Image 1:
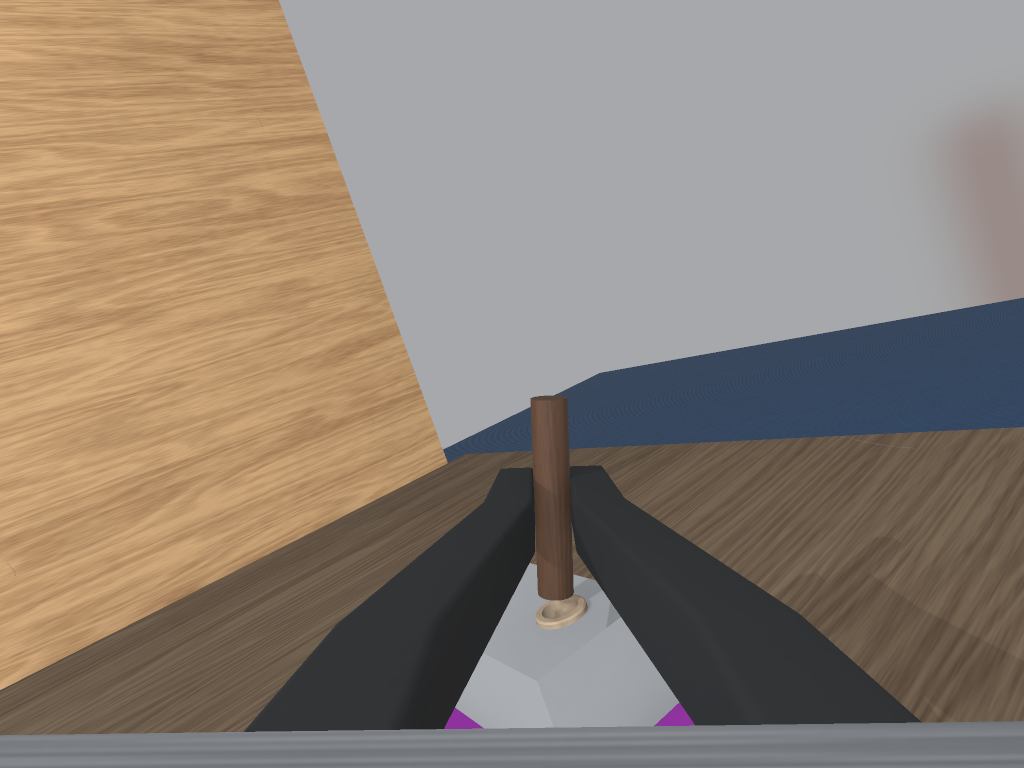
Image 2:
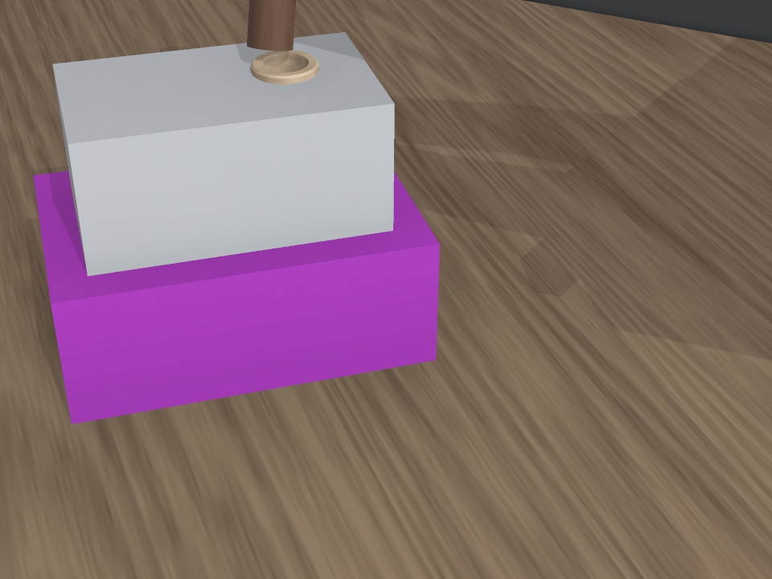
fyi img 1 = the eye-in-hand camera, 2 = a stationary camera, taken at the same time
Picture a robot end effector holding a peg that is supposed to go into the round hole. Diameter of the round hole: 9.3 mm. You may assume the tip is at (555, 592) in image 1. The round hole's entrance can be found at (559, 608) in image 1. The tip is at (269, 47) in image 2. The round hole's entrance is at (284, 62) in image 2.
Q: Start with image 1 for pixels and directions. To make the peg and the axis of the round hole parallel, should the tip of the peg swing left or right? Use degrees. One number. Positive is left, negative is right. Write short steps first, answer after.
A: Tip at (555, 592)
30 mm back along its center line: (551, 474)
If it were straight, that would be at (516, 480)
The difference has a component of 35.5 px right
At about 4.13 px/mm, that's 35.5 / 4.13 = 8.6 mm
Its upper end leans asin(8.6 / 30) = 17° that way, so its tip points left
Answer: -17
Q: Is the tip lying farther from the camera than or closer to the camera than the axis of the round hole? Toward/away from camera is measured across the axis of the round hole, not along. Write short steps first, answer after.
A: Image 1: tip at (555, 592), round hole at (559, 608)
Image 2: tip at (269, 47), round hole at (284, 62)
Let g be the gap along the axis, d the offset away from image 1's camera, and s the offset to the right in image 1
s ≈ 0.3 mm
In image 1 it looks 3.7 mm out along the axis: 0.9 g + 0.44 d = 3.7
In image 2 it looks -2.7 mm across the axis (right is positive): -0.95 d + 0.31 s = -2.7
Solving: g = 2.7 mm, d = 2.9 mm
Answer: Farther
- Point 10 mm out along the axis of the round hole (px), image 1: (546, 570)
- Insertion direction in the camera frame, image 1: [0.33, 0.94, 0.11]
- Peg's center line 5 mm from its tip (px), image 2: (271, 21)
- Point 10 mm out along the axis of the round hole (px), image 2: (282, 13)
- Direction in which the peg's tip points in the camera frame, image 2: [-0.09, 0.95, 0.30]
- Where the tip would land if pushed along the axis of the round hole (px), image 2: (270, 60)
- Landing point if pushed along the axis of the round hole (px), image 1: (559, 602)
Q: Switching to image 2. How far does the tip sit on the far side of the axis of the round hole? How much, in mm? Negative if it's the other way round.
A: 1.2
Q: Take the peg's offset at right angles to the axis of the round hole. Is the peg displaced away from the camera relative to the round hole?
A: Yes
